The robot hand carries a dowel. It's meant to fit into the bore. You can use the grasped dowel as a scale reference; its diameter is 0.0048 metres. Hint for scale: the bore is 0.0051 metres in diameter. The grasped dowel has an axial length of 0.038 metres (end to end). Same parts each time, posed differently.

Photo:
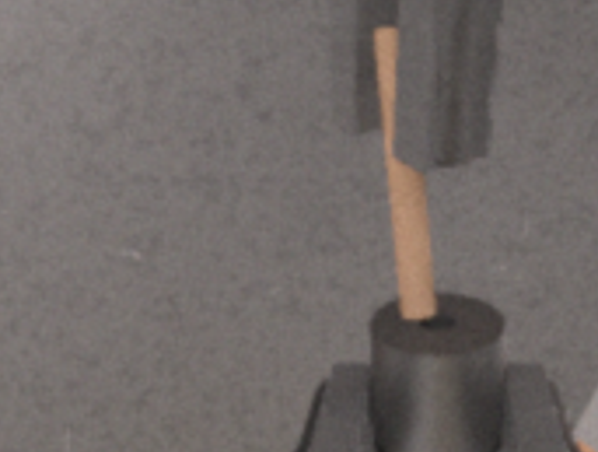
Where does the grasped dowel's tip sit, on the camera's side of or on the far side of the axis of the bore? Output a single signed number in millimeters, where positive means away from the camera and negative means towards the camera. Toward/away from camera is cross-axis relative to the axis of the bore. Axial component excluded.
1.6
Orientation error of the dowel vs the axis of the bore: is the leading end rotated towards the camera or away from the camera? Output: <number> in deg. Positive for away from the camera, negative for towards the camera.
-9
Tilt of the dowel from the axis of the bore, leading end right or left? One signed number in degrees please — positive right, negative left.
4

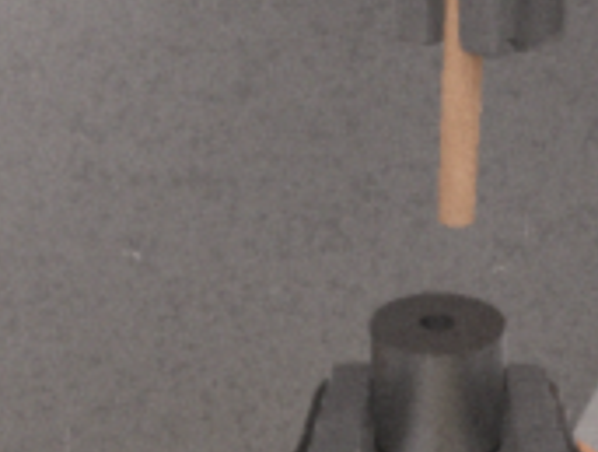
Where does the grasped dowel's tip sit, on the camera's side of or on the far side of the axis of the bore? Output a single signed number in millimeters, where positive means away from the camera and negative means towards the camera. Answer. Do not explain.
2.1
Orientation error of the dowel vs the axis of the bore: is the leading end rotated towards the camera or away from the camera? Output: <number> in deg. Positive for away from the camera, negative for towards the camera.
2
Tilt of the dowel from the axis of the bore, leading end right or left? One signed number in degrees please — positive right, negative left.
-2

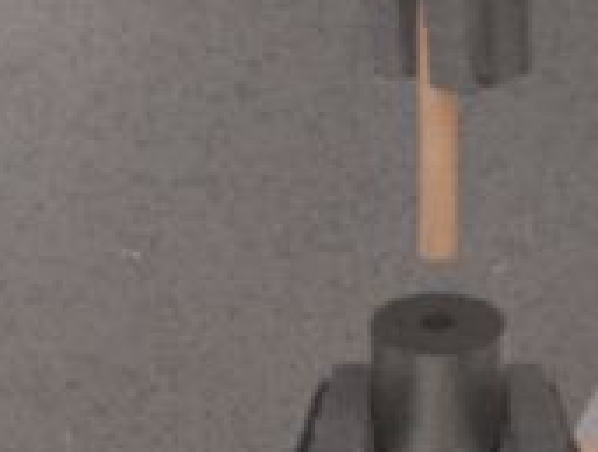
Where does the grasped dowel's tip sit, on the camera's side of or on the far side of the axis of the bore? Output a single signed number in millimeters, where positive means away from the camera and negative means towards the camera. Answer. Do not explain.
0.1
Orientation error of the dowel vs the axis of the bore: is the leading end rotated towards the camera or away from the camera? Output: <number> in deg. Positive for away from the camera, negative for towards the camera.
-2
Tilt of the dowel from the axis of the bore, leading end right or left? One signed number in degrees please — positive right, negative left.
0

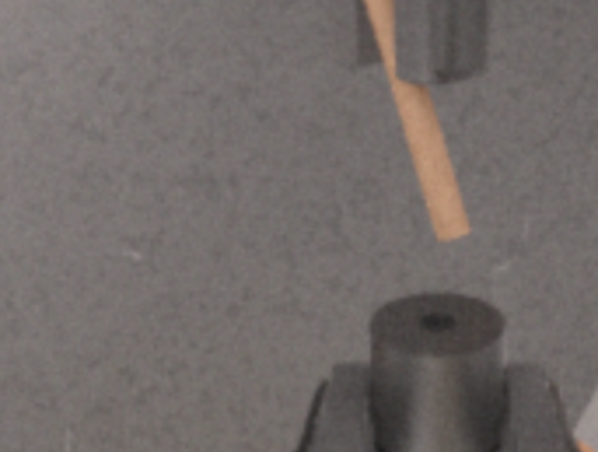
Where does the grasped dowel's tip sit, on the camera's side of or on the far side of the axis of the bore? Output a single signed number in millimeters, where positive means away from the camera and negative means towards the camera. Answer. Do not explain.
7.7
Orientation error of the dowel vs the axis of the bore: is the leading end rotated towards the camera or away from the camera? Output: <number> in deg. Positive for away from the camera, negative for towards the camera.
-13
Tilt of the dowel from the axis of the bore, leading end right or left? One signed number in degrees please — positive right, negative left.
17

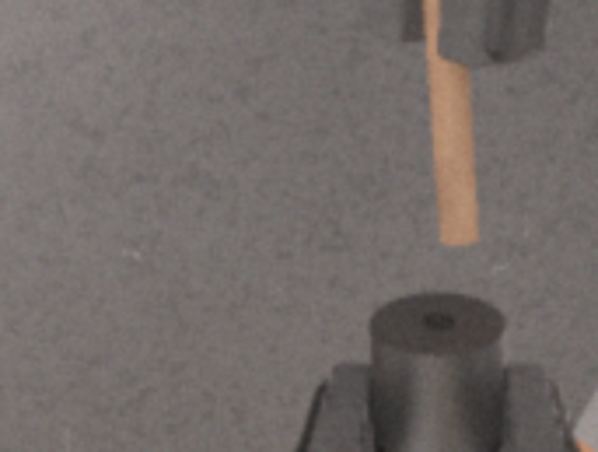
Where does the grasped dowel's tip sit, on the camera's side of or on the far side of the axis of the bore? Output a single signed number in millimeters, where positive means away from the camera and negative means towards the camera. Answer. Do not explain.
-5.1
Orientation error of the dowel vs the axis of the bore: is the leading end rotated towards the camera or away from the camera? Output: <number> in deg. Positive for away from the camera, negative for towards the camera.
-4
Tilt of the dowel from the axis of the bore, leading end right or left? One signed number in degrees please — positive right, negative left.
4

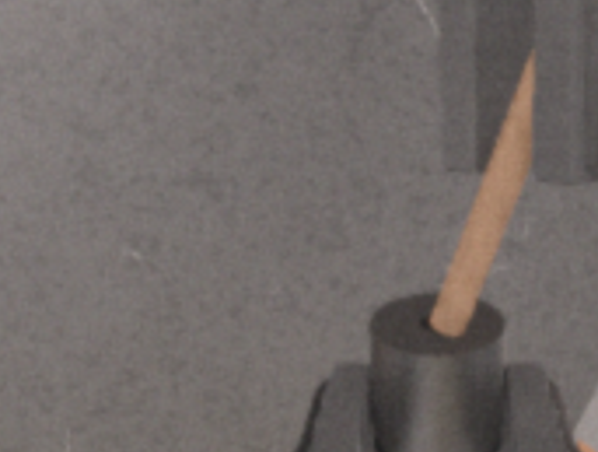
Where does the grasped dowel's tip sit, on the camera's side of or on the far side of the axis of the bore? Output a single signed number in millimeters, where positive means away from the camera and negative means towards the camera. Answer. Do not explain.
-2.6
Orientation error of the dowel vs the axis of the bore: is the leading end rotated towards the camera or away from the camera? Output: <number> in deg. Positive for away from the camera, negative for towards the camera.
4
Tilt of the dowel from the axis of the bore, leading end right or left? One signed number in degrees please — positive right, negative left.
-18

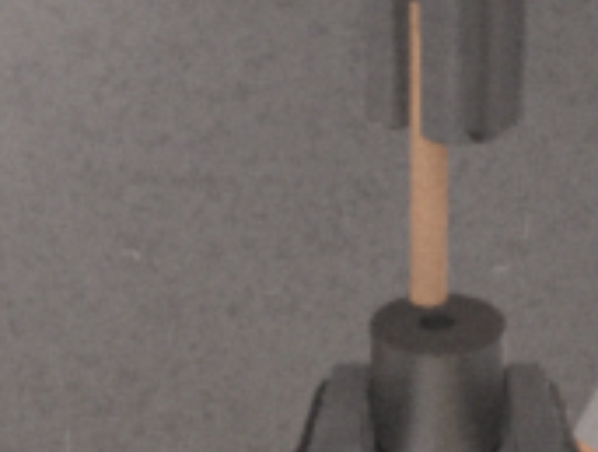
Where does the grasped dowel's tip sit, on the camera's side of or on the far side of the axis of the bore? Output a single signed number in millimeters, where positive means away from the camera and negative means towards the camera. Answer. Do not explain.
-0.5
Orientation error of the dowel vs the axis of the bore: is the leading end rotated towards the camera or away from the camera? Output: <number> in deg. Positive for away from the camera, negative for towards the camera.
-2
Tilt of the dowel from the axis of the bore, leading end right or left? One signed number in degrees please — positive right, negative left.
-1
